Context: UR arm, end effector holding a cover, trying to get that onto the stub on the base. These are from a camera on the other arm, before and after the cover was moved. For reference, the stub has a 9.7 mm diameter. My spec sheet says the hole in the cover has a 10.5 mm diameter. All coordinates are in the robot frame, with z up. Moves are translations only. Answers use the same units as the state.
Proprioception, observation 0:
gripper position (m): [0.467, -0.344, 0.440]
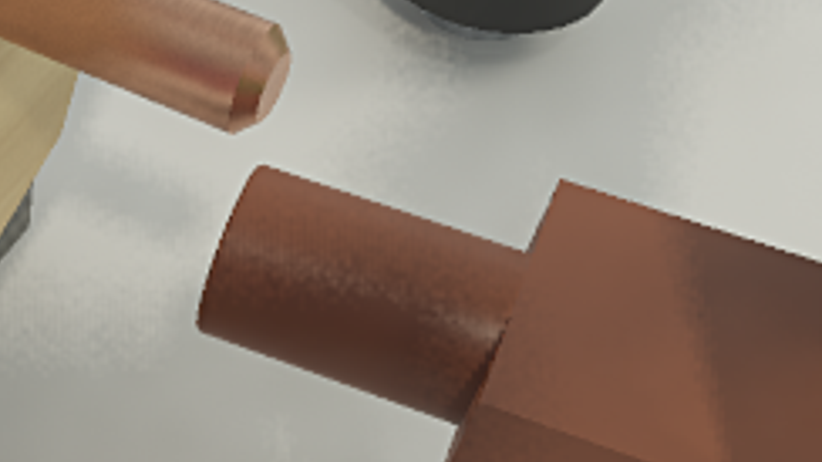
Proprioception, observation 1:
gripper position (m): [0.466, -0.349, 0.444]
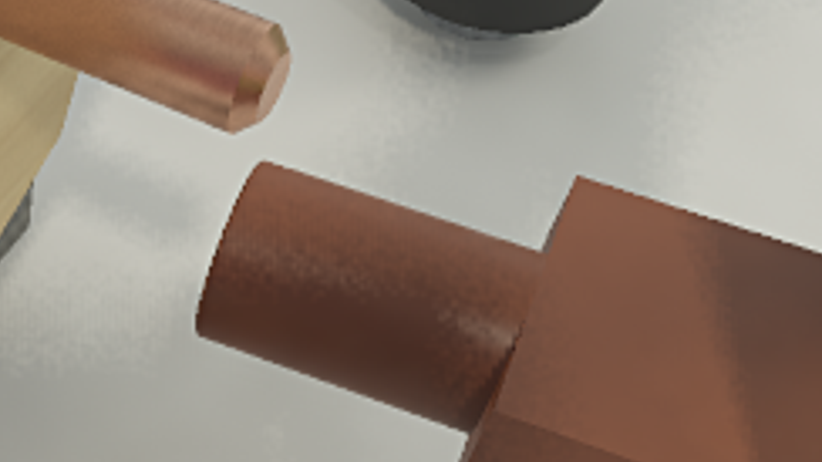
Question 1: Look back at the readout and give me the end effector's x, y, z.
[0.466, -0.349, 0.444]
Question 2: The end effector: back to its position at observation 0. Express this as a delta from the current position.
[0.001, 0.005, -0.004]
